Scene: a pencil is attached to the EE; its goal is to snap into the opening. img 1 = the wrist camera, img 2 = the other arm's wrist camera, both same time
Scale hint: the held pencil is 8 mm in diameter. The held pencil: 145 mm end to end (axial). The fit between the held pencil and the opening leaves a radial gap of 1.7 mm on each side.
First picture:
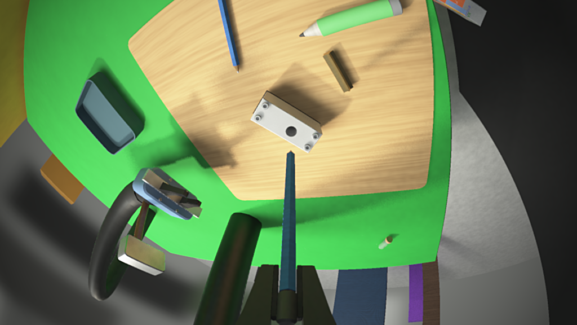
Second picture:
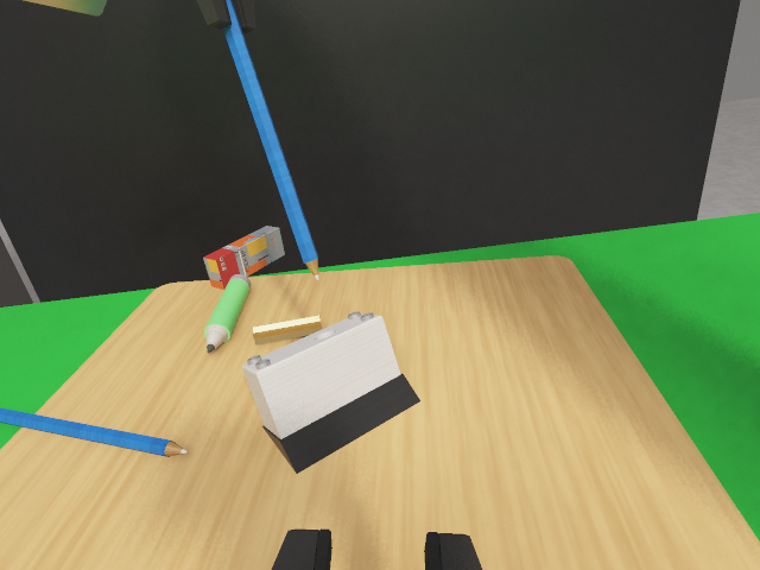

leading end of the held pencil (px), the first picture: (290, 150)
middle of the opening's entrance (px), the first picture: (291, 131)
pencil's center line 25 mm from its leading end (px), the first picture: (290, 164)
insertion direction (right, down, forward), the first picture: [0.02, -0.49, 0.87]
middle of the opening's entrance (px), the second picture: (325, 335)
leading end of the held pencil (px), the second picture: (317, 279)
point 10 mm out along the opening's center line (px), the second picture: (318, 316)
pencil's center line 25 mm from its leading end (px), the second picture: (300, 229)
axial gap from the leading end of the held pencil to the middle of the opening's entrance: 27.8 mm
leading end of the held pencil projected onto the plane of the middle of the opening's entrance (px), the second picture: (336, 333)
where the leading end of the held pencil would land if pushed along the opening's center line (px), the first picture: (291, 137)
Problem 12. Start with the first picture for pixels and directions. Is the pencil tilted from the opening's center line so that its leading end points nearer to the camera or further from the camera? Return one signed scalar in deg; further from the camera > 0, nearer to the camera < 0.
0
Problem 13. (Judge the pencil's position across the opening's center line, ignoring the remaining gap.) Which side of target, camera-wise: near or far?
Far.
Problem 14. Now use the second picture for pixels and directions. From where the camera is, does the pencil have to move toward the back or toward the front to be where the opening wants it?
back
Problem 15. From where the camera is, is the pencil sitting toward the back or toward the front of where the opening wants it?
front
